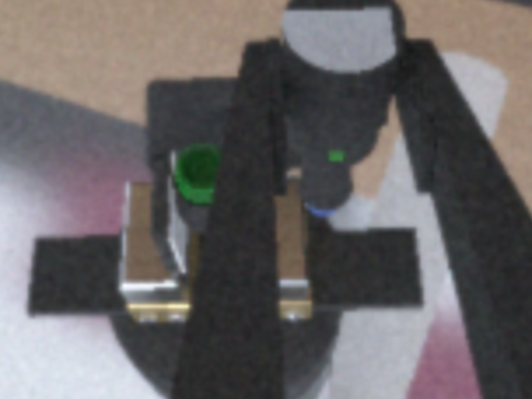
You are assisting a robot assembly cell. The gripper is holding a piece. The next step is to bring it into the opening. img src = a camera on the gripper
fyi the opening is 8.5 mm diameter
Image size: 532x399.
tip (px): (323, 200)
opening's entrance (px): (201, 166)
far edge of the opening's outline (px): (202, 147)
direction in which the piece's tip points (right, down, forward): [0.01, 0.62, 0.78]
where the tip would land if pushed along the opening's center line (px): (322, 205)
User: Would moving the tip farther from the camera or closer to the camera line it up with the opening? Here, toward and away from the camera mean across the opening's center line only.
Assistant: farther
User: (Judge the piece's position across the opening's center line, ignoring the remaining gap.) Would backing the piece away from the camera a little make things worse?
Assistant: No
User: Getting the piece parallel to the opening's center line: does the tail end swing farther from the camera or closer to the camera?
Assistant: closer
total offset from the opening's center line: 27.3 mm
